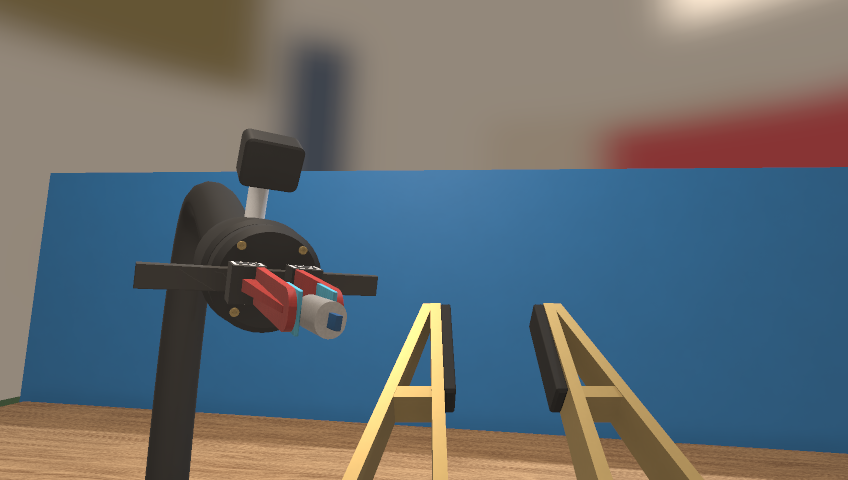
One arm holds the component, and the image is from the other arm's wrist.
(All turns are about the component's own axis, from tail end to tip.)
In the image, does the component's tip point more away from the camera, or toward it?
Toward
